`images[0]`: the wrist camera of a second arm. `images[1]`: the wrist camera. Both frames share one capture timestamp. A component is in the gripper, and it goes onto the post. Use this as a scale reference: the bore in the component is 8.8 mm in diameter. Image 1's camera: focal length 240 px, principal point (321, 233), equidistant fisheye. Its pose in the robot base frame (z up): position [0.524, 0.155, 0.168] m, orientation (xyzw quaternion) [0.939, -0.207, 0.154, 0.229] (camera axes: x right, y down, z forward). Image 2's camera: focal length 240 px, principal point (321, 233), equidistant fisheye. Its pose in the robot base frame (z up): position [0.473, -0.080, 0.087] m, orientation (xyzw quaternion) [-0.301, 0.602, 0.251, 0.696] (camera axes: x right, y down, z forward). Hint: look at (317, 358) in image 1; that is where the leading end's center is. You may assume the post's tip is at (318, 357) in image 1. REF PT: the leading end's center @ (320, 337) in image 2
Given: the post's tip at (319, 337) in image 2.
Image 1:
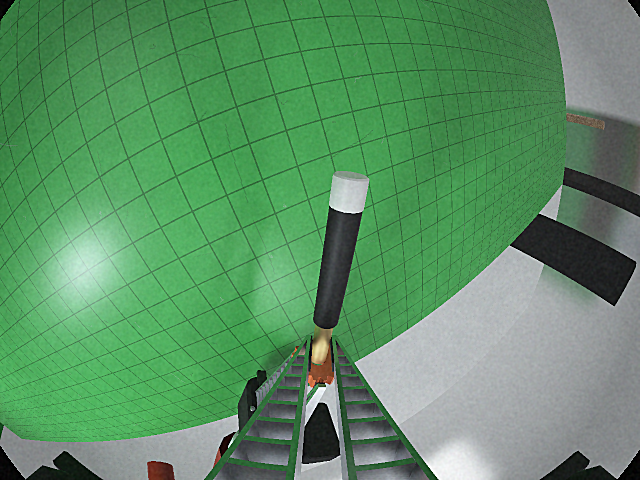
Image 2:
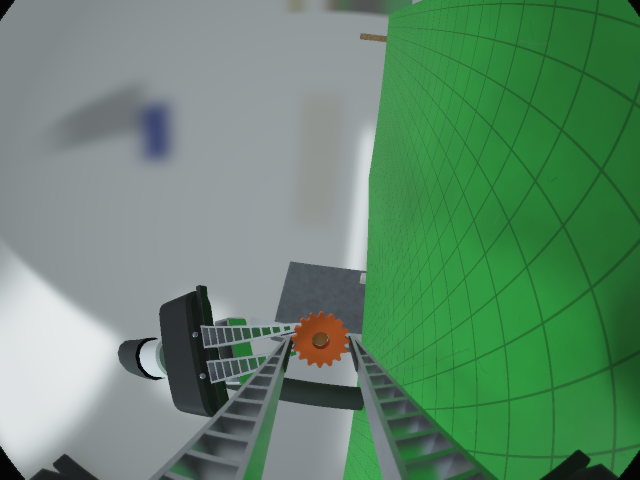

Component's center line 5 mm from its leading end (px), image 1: (316, 363)
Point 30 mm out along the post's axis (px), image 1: (312, 382)
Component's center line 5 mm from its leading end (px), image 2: (320, 339)
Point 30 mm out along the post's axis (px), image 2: (322, 345)
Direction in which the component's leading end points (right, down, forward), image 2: [-0.05, 0.25, 0.97]
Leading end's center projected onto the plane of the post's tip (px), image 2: (320, 337)
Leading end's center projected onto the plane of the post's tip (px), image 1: (317, 357)
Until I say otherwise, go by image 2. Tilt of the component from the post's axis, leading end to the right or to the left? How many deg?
1° left
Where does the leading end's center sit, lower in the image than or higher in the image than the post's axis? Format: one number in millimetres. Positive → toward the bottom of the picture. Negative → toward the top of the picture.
0
